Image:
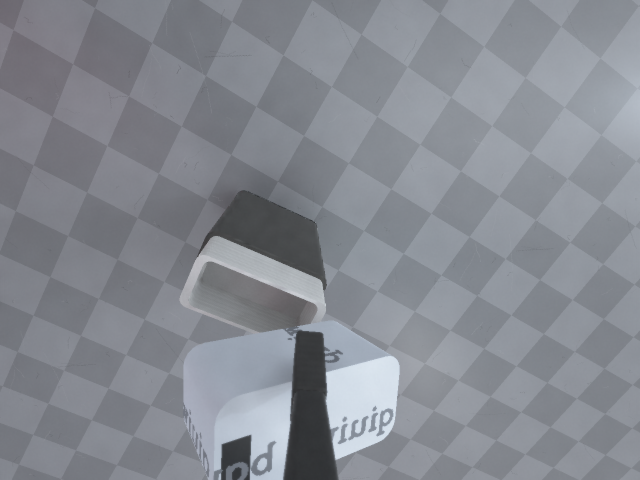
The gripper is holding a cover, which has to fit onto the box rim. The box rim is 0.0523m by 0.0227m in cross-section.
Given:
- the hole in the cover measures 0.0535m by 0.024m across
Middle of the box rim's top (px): (254, 305)
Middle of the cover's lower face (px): (270, 369)
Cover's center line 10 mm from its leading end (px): (283, 383)
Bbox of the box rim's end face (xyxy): [176, 252, 329, 352]
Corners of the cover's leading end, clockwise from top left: (183, 346), (342, 317), (337, 387), (182, 432)
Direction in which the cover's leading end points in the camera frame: [-0.53, -0.16, 0.83]
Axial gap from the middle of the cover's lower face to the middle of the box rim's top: 19.0 mm
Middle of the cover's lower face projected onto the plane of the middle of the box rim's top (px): (273, 338)
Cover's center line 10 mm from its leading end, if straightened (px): (268, 389)
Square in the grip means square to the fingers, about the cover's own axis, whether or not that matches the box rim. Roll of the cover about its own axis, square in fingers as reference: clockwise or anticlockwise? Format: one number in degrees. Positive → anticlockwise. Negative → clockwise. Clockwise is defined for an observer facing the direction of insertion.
-2
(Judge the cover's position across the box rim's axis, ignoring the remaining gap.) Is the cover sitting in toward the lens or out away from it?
out
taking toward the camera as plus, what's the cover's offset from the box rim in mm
-13.2 mm
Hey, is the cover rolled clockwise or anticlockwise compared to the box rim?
Anticlockwise
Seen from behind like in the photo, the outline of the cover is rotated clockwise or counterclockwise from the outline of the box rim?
counterclockwise
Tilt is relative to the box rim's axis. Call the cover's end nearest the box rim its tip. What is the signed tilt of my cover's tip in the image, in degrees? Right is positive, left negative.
-27°
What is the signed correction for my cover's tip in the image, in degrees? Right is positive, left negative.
27°
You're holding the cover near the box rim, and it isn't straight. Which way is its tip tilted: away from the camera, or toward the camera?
away
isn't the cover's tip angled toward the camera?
no
